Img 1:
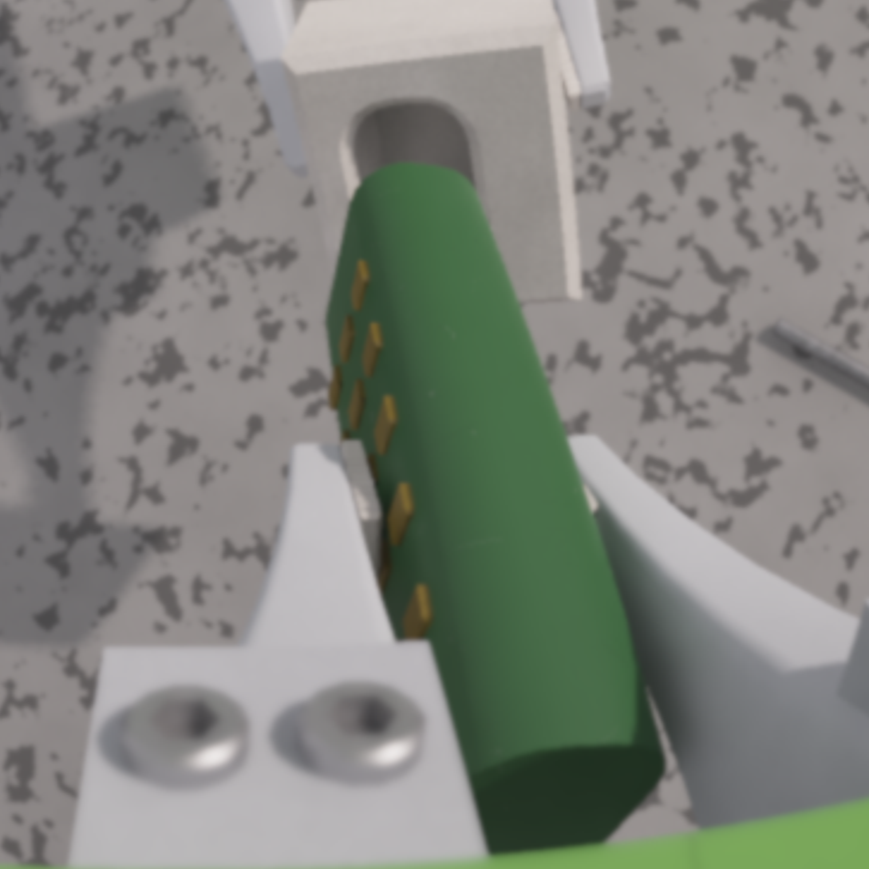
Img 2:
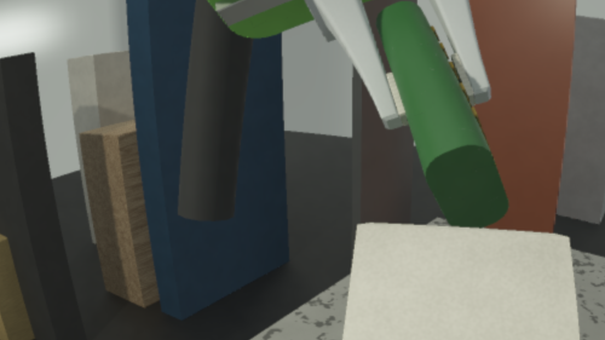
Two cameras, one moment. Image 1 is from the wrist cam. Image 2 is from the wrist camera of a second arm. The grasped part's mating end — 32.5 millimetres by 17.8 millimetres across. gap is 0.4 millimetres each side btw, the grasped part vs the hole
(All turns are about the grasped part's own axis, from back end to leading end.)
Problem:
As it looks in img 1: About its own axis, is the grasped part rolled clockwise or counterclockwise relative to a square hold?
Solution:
clockwise
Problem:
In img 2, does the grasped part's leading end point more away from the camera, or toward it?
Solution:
toward
